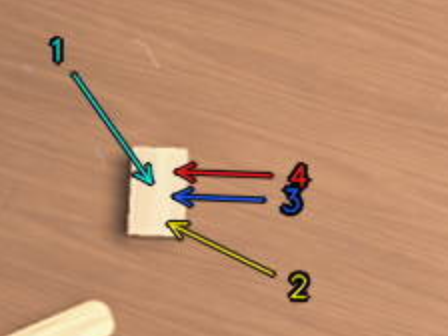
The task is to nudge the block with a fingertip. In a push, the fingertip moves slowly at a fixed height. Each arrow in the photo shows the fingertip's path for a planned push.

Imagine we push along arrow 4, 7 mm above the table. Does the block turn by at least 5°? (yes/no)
yes
